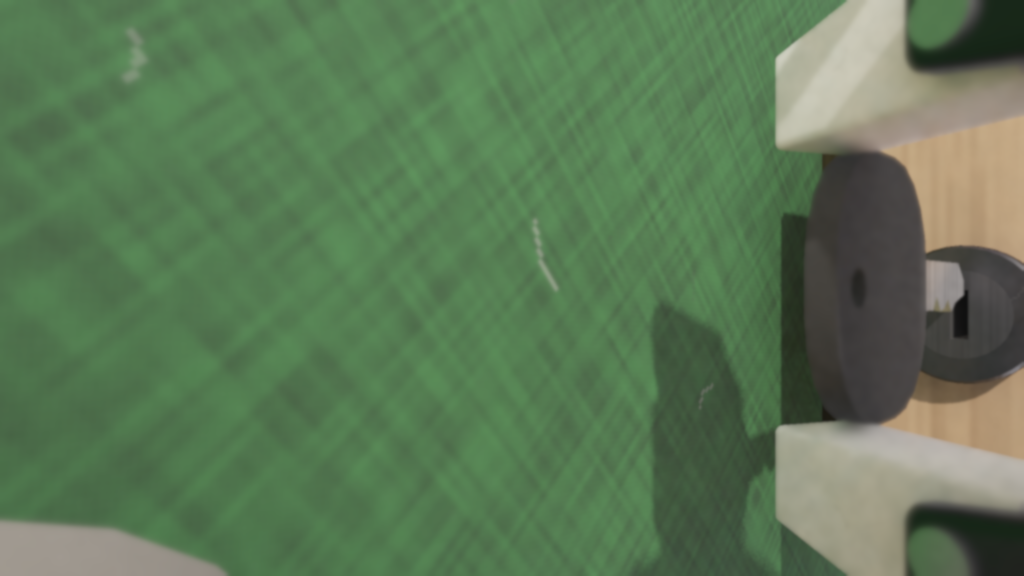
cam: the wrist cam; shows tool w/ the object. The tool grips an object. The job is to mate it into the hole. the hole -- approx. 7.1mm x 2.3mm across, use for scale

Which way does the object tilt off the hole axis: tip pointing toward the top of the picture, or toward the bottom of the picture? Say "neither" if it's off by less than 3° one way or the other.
neither

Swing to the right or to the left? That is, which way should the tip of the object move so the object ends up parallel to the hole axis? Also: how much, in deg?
0°

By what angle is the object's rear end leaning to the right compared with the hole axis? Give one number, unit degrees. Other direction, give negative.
0

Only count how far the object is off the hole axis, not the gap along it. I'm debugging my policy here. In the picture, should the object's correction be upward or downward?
Downward

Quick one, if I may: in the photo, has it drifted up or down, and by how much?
Up, 4 mm
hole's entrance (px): [959, 314]
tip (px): [955, 287]
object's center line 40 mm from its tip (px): [851, 288]
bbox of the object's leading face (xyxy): [948, 280, 963, 294]
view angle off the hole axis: 12°
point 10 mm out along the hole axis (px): [939, 316]
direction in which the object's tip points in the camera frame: [0.73, 0.00, 0.69]

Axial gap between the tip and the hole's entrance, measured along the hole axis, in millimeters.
Unclear from nearly end-on: roughly 0 to 12 mm. A look from the side would help.
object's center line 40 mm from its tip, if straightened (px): [850, 287]
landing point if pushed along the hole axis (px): [959, 287]
